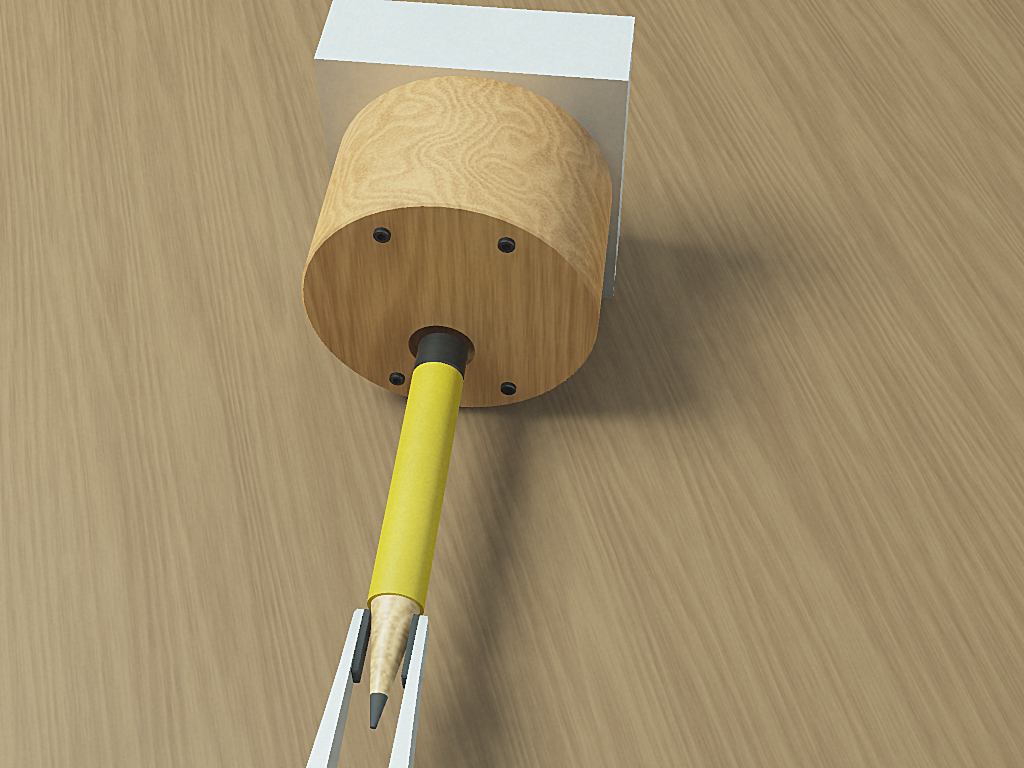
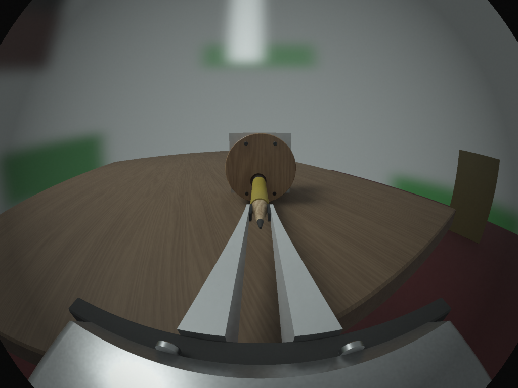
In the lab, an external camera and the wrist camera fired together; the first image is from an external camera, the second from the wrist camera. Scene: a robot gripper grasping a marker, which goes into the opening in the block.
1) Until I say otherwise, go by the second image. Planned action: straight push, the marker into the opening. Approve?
Yes. It's lined up and straight, so guide it straight in.
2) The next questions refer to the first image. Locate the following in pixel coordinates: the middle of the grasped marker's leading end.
[443, 346]
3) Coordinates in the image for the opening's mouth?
[441, 348]
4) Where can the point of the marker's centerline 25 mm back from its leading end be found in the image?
[430, 417]
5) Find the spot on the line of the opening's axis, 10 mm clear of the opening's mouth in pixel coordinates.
[436, 375]
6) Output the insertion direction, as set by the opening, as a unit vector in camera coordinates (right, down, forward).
[0.12, -0.77, 0.63]
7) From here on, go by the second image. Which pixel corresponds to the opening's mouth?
[258, 181]
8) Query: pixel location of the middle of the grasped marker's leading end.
[258, 180]
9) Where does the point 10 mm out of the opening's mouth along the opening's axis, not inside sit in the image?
[258, 183]
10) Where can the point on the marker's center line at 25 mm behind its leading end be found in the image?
[259, 186]
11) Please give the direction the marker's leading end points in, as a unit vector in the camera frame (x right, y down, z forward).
[-0.01, -0.29, 0.96]
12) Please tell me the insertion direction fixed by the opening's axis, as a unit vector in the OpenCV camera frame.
[-0.01, -0.28, 0.96]
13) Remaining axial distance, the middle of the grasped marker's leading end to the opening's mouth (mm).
0.2 mm
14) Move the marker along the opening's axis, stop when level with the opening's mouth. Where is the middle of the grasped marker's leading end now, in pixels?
[258, 180]
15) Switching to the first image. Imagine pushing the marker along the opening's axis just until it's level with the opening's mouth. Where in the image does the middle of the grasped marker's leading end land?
[444, 346]
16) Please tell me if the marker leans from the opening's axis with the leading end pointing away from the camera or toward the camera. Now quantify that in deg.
0°
